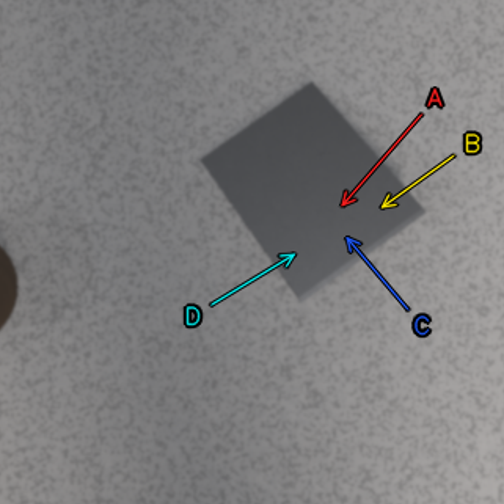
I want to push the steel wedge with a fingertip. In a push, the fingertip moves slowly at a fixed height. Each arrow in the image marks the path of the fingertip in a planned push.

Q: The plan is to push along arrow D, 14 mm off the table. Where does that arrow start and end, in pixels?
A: From (211, 304) to (293, 254)

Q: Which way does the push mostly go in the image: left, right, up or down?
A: right

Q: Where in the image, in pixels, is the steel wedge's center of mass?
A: (318, 203)

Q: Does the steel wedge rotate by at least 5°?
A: Yes
